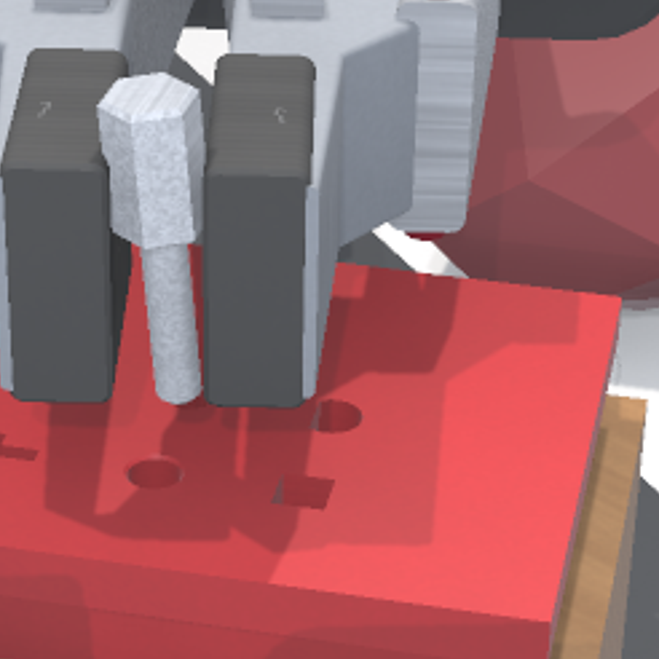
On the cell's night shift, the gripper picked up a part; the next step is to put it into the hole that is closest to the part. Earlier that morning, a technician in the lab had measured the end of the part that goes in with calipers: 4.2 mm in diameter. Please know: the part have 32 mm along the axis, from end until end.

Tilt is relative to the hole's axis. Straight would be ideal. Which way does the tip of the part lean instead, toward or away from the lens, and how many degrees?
Away from the lens, 2°
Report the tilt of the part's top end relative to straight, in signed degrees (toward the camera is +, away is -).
+2°
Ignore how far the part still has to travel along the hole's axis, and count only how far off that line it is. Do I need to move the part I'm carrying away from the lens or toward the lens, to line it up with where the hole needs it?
I need to move it toward the lens.
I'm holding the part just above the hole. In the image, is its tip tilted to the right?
Yes
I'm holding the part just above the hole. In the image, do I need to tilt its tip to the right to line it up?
No
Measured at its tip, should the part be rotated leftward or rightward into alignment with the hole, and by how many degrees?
Leftward, 4°
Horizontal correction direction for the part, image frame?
left
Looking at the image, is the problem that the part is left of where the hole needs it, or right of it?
It's right of it.
